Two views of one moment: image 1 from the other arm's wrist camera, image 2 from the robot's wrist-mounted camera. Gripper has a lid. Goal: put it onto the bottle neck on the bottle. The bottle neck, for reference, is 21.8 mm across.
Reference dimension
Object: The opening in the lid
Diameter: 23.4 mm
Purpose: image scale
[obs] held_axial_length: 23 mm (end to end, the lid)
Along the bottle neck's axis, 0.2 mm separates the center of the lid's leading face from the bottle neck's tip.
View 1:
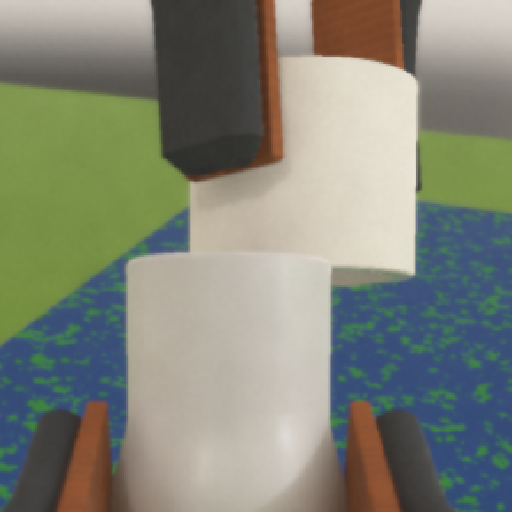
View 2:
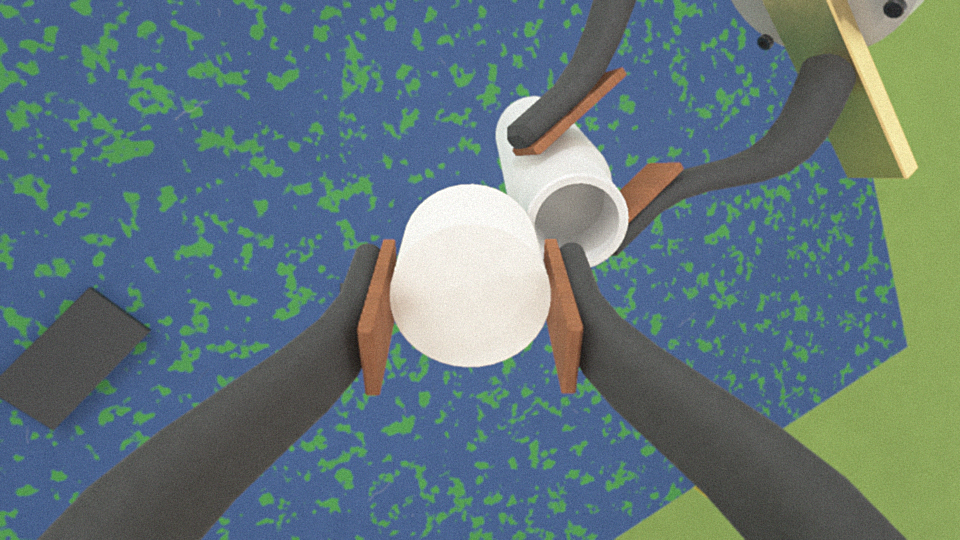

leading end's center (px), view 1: [301, 278]
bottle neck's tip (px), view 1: [228, 262]
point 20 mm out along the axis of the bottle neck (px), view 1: [228, 67]
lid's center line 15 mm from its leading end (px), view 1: [301, 157]
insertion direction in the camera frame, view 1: [0.00, 0.99, 0.11]
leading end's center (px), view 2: [470, 248]
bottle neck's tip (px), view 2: [576, 224]
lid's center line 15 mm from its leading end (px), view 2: [470, 279]
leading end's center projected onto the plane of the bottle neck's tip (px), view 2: [470, 248]
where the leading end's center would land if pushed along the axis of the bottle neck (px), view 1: [301, 280]
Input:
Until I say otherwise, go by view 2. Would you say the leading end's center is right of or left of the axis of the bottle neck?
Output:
left
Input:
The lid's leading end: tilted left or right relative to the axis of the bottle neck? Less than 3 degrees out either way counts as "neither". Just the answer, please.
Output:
neither
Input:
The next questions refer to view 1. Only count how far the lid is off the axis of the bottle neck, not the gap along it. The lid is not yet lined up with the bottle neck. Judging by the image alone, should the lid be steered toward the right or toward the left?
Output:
Toward the left
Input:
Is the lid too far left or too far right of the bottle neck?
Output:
right
